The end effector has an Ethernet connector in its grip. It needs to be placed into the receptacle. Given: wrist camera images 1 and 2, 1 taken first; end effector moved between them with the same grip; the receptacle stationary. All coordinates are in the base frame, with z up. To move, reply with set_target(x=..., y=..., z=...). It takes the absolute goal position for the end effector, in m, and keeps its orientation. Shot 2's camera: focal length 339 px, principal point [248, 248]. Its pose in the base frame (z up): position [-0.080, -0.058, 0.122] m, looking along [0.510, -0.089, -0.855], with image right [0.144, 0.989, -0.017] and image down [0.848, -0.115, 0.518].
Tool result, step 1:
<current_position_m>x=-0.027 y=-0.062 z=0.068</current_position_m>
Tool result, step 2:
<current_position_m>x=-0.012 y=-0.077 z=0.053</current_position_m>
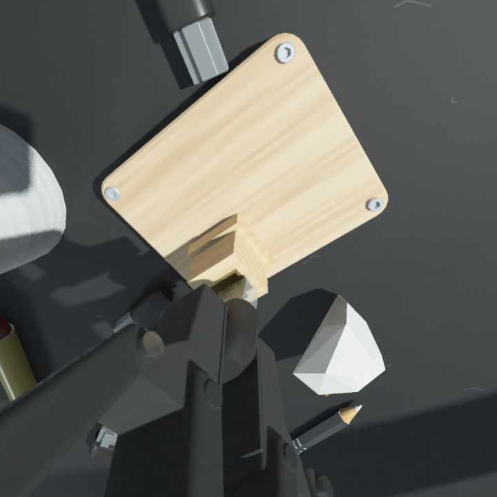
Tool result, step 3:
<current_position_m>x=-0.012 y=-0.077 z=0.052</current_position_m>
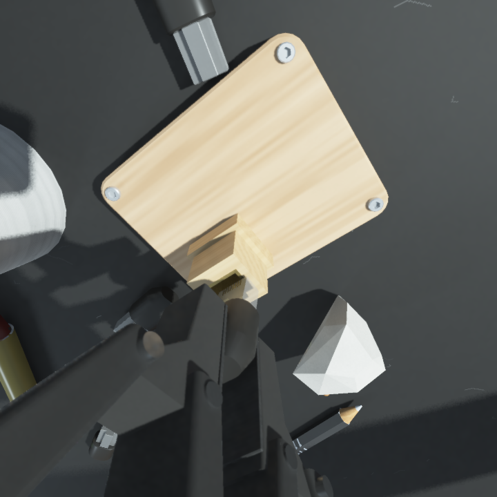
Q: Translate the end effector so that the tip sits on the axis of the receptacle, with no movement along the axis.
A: set_target(x=-0.013, y=-0.081, z=0.052)

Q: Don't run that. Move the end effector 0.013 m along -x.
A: set_target(x=-0.025, y=-0.077, z=0.052)
